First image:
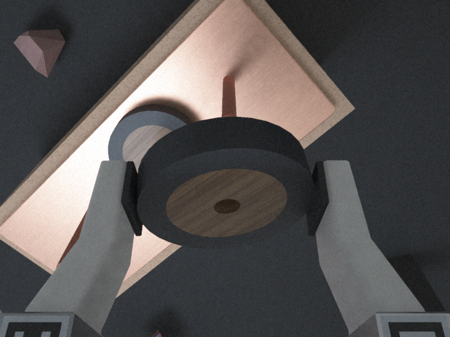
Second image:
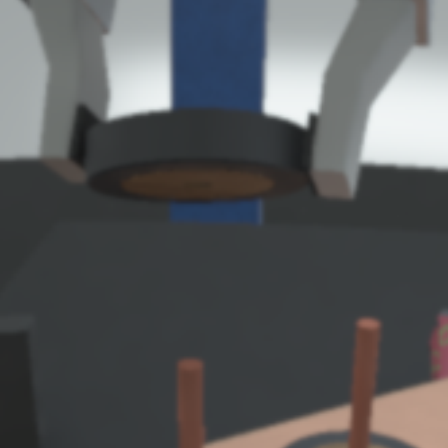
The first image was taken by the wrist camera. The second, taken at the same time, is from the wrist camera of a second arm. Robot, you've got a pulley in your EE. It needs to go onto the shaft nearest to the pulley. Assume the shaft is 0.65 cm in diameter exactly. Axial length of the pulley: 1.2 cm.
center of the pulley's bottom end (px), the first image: (222, 174)
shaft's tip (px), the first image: (229, 121)
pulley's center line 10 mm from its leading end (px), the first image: (226, 200)
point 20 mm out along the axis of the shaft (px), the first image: (229, 139)
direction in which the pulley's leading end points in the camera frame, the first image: [-0.11, -0.78, 0.62]
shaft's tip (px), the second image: (189, 364)
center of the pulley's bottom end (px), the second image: (197, 185)
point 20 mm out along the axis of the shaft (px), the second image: (189, 293)
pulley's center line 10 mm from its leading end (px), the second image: (198, 145)
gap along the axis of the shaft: 48 mm
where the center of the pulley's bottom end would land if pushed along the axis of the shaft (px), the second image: (198, 365)
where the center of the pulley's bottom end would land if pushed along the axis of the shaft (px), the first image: (223, 121)

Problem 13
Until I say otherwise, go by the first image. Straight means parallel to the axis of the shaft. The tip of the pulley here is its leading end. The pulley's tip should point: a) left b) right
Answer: b

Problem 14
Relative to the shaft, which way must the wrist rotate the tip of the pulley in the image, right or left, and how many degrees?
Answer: Right, 7 degrees

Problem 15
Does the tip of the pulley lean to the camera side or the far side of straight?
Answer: It leans to the camera side, by 25°.

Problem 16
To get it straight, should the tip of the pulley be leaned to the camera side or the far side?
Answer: Lean it 25° to the far side.
